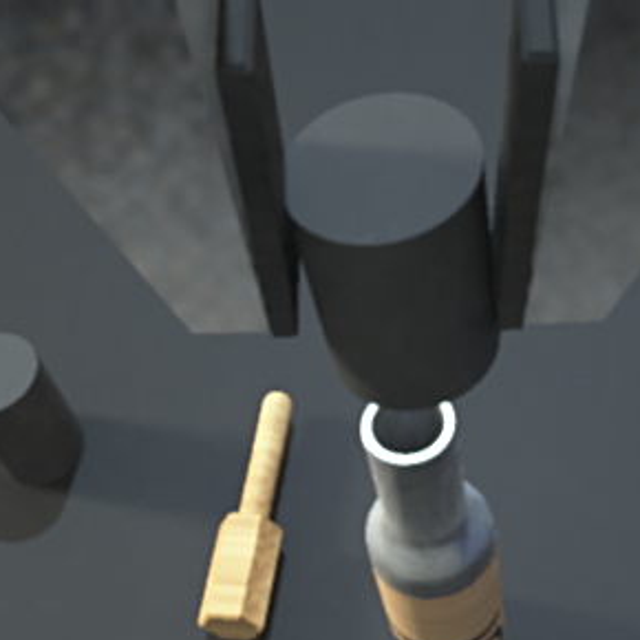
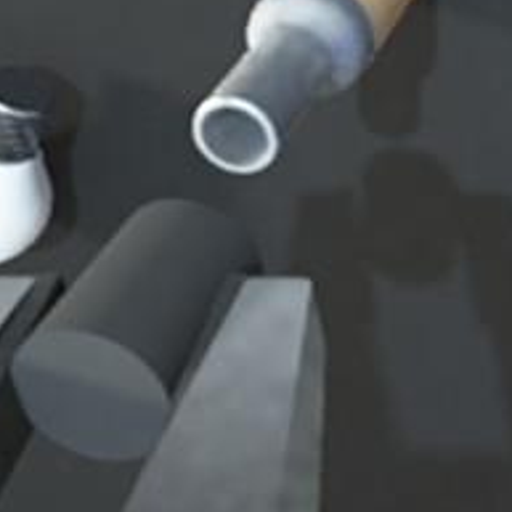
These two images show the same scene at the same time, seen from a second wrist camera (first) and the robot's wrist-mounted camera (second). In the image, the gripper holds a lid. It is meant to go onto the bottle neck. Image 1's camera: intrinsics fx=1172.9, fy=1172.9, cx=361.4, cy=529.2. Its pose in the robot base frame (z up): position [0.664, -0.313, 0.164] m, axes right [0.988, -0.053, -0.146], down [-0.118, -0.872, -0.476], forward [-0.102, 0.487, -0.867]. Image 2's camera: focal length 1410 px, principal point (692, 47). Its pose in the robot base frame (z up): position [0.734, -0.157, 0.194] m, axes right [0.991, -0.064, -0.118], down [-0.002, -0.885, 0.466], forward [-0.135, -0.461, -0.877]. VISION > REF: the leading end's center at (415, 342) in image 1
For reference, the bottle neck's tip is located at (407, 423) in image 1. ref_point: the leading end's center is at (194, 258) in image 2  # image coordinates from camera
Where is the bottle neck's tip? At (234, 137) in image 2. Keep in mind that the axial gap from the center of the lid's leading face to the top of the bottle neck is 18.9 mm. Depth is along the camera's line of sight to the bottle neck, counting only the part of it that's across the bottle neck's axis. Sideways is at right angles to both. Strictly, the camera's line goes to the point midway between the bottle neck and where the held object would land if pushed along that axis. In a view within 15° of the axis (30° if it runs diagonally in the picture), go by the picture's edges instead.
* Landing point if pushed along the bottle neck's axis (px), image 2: (261, 164)
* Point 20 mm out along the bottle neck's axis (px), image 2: (159, 234)
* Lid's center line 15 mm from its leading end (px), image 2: (127, 348)
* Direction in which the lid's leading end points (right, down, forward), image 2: [0.13, -0.46, 0.88]
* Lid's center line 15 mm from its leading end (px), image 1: (392, 230)
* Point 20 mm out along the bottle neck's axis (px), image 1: (384, 306)
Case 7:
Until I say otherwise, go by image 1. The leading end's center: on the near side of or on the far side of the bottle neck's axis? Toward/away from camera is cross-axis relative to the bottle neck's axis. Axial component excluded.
Near side
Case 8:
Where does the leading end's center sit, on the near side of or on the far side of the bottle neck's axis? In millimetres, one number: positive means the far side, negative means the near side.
-4.1
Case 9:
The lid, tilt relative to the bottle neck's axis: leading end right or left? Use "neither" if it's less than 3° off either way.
neither
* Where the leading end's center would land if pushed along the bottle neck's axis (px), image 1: (433, 450)
